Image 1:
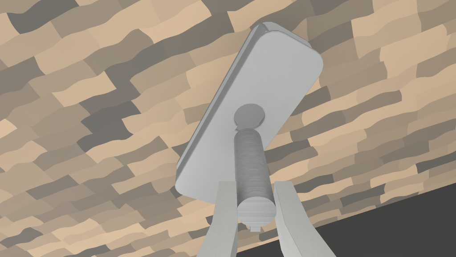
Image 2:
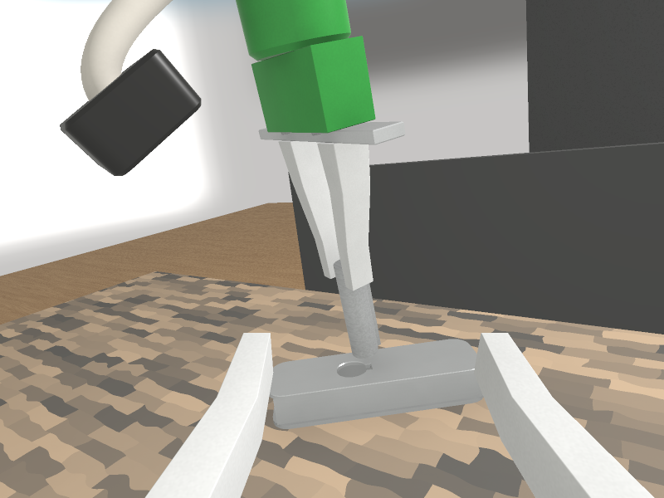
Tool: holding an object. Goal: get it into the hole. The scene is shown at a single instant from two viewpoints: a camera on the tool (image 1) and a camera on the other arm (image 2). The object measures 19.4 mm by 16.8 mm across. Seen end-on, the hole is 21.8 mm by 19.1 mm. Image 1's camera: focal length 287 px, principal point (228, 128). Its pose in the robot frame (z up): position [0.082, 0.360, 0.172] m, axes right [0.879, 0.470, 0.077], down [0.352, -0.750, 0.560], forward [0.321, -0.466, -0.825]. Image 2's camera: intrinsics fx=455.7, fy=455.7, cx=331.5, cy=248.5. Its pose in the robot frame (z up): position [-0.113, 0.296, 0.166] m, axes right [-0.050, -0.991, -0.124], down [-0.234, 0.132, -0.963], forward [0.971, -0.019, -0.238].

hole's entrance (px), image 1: (249, 117)
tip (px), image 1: (247, 140)
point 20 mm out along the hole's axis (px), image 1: (254, 136)
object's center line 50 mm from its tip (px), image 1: (254, 194)
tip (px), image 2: (365, 350)
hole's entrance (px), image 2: (351, 368)
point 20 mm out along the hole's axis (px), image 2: (348, 339)
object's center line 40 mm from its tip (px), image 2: (353, 295)
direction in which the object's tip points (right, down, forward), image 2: [0.19, 0.91, 0.36]
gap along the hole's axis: 10.0 mm
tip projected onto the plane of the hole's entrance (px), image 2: (366, 364)
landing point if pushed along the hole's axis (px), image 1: (245, 131)

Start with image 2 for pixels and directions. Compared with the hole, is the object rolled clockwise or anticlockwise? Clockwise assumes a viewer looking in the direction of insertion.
anticlockwise

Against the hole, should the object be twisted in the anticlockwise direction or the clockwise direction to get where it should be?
clockwise

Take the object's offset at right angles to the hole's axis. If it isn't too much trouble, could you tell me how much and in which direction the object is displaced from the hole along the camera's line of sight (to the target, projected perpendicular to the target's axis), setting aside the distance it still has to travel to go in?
3.0 mm away from the camera

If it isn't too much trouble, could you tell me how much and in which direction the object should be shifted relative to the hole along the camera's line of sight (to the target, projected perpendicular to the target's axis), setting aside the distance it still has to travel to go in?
3.0 mm toward the camera

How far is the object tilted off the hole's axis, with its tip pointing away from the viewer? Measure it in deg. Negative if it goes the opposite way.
8

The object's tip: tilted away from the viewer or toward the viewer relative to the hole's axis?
away

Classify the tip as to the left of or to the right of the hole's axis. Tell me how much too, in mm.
right, 9.8 mm

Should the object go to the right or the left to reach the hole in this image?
The left

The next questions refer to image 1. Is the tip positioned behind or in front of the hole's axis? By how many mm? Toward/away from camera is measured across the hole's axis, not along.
behind, 9.1 mm

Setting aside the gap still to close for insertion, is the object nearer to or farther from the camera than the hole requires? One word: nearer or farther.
farther
